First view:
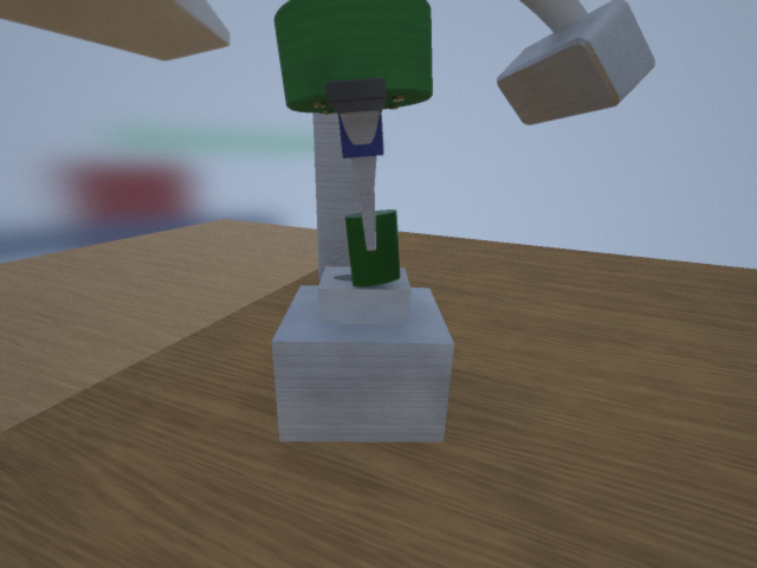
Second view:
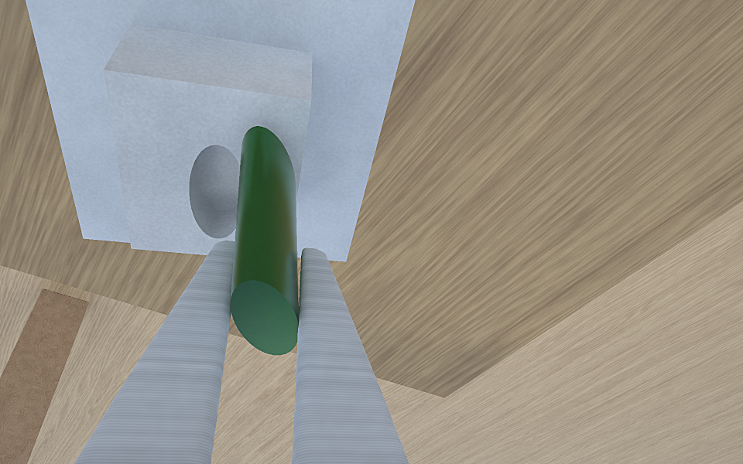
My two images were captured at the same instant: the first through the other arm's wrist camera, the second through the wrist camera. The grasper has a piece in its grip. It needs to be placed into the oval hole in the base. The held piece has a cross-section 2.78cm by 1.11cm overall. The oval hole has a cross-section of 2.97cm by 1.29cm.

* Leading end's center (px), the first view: (376, 281)
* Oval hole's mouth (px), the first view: (358, 277)
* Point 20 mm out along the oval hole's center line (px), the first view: (358, 244)
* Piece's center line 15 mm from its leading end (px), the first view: (374, 255)
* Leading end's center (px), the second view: (269, 173)
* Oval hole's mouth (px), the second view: (217, 195)
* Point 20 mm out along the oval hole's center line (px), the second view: (204, 257)
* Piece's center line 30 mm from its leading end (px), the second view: (267, 285)
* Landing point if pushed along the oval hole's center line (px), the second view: (270, 167)
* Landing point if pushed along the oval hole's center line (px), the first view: (376, 285)
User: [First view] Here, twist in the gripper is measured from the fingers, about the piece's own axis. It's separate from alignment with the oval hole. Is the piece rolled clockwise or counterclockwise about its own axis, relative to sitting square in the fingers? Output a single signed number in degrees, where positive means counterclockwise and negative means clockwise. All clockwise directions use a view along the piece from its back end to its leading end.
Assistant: 15
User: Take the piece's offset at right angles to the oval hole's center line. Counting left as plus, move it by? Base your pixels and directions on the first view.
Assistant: 10.4 mm
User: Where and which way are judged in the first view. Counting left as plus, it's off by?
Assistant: -10.4 mm
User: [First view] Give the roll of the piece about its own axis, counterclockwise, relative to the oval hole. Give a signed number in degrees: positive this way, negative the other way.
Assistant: 15
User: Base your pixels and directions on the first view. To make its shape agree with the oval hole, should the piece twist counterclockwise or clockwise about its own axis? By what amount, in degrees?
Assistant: Clockwise, 15°
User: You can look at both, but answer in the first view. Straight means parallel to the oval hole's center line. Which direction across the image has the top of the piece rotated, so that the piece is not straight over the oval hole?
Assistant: Left
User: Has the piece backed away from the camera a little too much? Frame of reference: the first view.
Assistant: No
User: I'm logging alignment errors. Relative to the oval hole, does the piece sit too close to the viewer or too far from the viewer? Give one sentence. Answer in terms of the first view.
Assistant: It sits too close to the viewer.
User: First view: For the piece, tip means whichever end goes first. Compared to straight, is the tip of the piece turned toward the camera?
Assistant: No
